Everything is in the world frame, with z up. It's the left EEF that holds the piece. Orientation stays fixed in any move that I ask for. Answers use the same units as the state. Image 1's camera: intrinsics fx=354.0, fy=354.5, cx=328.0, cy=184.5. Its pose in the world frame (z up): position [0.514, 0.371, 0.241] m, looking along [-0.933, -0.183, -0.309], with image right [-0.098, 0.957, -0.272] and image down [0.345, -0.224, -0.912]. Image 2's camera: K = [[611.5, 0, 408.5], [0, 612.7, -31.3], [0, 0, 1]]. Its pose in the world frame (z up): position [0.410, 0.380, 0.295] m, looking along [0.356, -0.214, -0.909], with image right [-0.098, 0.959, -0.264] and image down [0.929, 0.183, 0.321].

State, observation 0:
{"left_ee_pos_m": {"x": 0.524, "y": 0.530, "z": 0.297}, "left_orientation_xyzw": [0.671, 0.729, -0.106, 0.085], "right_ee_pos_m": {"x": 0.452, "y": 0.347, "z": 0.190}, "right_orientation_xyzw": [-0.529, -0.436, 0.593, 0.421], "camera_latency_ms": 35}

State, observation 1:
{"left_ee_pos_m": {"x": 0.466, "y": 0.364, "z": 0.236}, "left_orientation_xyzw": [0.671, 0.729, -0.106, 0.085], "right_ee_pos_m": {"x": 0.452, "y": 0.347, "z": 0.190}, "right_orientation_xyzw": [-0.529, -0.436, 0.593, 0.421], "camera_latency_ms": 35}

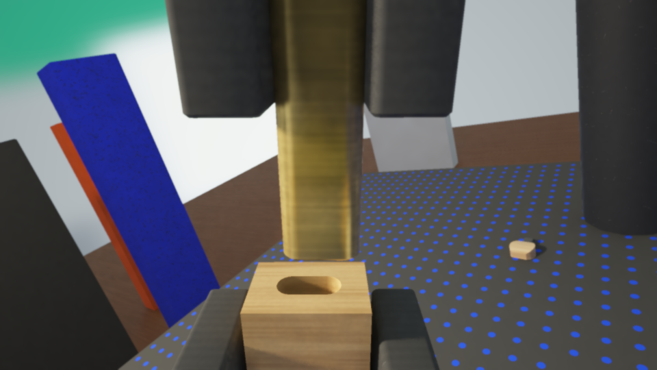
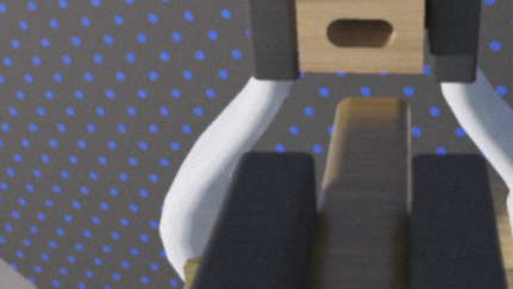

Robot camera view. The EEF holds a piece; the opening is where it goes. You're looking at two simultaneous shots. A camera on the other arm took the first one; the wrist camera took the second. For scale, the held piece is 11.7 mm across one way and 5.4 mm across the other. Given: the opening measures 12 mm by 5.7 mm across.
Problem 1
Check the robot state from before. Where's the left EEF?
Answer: {"x": 0.466, "y": 0.364, "z": 0.236}
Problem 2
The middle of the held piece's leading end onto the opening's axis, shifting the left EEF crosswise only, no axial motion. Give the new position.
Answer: {"x": 0.459, "y": 0.361, "z": 0.237}
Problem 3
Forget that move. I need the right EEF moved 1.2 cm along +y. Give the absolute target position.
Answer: {"x": 0.452, "y": 0.359, "z": 0.190}
